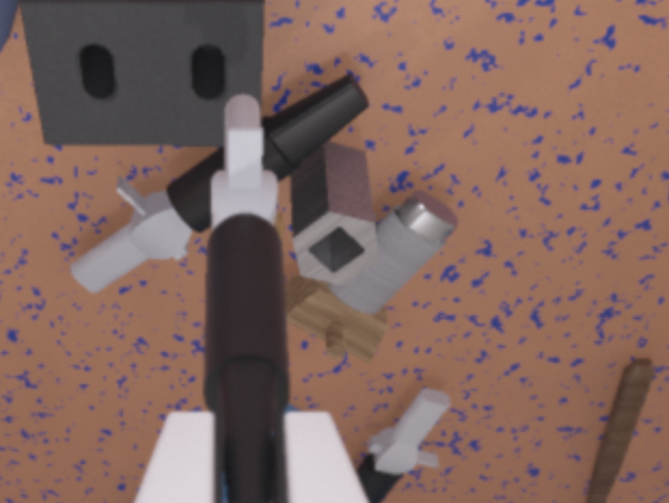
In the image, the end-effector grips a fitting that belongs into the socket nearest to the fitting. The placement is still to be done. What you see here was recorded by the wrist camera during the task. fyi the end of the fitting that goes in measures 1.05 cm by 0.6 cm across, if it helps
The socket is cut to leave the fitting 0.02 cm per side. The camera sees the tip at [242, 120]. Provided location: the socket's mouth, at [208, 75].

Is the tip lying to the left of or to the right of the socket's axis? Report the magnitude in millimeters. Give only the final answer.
right, 6.5 mm

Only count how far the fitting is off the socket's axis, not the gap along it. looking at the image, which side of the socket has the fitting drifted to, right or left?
right

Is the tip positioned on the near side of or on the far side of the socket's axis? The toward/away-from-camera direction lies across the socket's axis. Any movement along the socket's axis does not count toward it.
near side

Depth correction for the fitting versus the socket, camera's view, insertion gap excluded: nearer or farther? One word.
farther
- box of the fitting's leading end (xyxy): [226, 94, 258, 146]
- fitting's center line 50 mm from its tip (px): [245, 314]

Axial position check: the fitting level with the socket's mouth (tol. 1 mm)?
no
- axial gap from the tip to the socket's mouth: 17.4 mm
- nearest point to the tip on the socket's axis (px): [205, 127]
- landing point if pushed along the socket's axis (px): [242, 68]
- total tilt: 1°
